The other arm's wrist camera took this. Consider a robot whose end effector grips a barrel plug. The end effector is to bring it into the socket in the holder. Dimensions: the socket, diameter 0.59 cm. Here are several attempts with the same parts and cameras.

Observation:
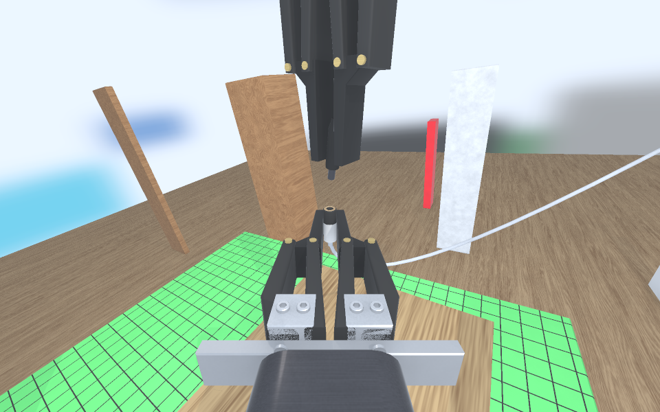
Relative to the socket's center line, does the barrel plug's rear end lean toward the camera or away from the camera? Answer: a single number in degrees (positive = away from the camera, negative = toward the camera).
-16
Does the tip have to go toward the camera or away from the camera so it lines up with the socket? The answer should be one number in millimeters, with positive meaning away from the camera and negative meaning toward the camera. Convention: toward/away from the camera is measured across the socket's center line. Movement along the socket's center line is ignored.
-1.6
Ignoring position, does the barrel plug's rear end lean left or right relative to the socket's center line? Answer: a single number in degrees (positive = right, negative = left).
5
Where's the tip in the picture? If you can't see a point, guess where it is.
(331, 178)
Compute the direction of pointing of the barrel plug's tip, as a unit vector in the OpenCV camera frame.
[-0.08, 0.75, 0.66]

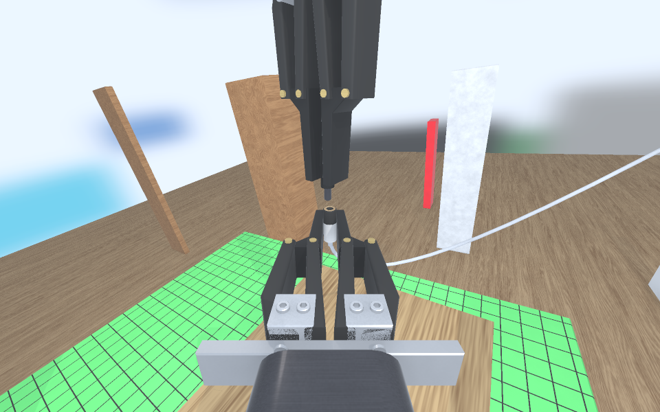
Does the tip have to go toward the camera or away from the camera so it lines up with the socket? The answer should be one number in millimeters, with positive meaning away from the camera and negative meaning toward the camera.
1.8
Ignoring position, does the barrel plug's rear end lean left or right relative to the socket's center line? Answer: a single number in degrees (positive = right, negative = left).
0
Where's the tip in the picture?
(327, 199)
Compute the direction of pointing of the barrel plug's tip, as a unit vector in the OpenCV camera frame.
[0.01, 0.90, 0.43]

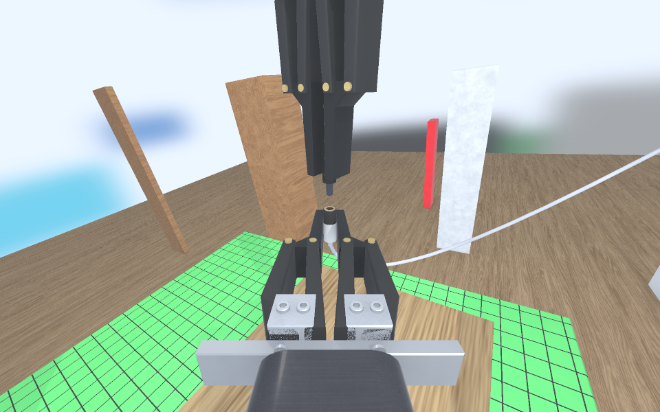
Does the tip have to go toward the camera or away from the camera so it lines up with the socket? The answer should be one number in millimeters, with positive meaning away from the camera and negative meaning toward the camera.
0.0
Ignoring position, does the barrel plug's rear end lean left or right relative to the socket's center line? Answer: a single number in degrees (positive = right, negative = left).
0
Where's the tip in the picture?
(329, 194)
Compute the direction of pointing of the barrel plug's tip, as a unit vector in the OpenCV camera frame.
[0.01, 0.90, 0.43]

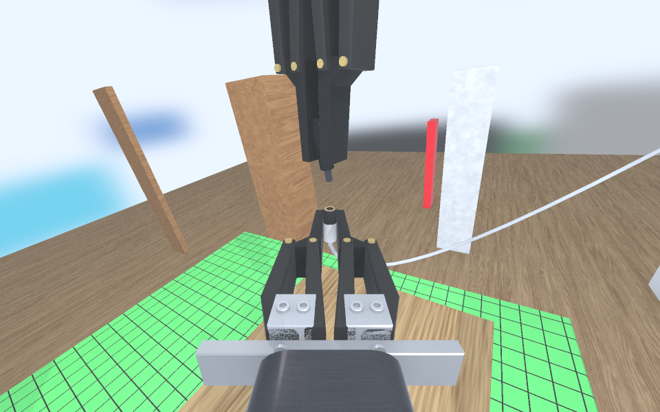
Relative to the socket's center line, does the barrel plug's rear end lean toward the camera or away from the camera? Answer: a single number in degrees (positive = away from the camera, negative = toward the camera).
-8
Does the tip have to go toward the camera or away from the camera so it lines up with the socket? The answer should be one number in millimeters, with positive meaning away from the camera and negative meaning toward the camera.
1.6
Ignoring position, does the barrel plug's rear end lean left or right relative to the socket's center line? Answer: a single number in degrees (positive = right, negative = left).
-8
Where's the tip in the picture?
(329, 181)
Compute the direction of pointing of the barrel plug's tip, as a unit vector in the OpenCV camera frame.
[0.16, 0.83, 0.54]

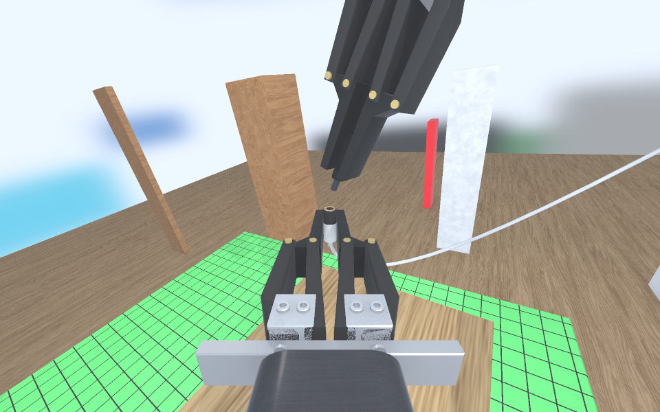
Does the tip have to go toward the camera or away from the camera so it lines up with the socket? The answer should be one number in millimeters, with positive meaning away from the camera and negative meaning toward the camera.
-5.9
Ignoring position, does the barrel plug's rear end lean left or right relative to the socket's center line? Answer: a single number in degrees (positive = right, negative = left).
19
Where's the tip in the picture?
(333, 190)
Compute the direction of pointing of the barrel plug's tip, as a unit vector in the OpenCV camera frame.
[-0.31, 0.81, 0.50]

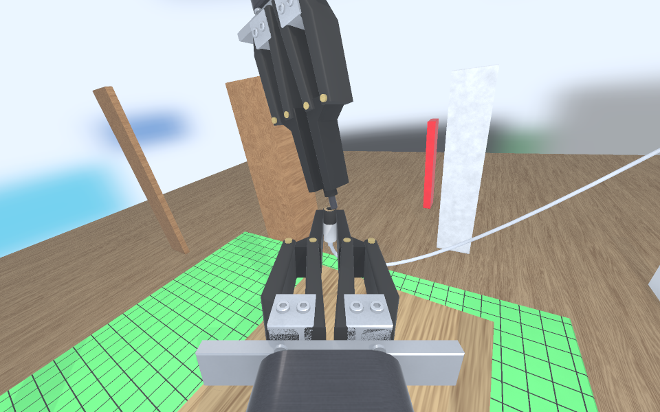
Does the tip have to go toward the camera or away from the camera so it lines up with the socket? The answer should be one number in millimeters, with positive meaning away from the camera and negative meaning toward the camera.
3.2
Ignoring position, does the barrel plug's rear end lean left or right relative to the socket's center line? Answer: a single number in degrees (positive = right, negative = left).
-13
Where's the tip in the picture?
(334, 208)
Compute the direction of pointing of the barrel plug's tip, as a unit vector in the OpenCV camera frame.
[0.23, 0.95, 0.21]

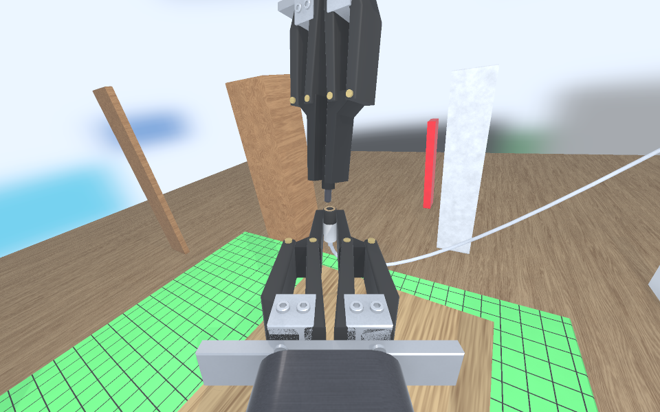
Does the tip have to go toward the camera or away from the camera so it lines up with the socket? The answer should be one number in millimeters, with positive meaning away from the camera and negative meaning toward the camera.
-1.7
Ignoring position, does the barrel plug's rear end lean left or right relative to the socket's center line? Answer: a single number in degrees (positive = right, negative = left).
3
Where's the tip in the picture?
(327, 201)
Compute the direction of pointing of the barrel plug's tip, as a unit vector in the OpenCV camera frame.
[-0.04, 0.97, 0.24]

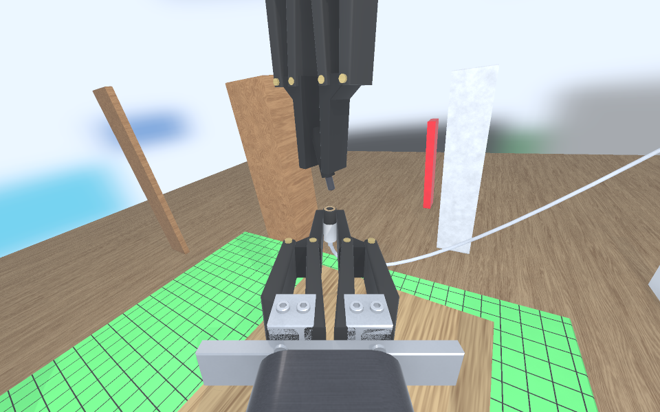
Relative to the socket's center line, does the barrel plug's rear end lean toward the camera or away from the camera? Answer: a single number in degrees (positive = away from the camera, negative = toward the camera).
11
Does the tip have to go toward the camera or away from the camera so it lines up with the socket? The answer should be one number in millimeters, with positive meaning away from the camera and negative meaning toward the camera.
1.4
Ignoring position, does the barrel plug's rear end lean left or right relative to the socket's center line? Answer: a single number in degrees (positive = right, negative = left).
-13
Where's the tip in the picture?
(331, 189)
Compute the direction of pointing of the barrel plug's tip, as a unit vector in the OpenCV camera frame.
[0.24, 0.94, 0.24]
